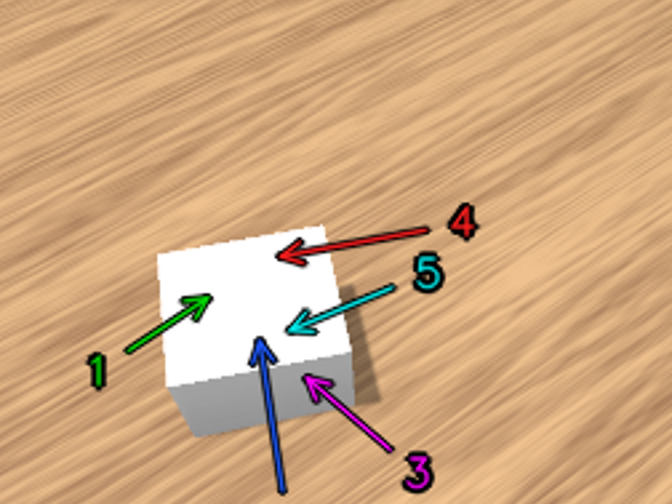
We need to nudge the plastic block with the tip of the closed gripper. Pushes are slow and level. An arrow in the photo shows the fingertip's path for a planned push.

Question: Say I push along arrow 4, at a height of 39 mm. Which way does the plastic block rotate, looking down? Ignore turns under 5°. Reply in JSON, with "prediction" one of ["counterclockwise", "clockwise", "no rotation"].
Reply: {"prediction": "counterclockwise"}
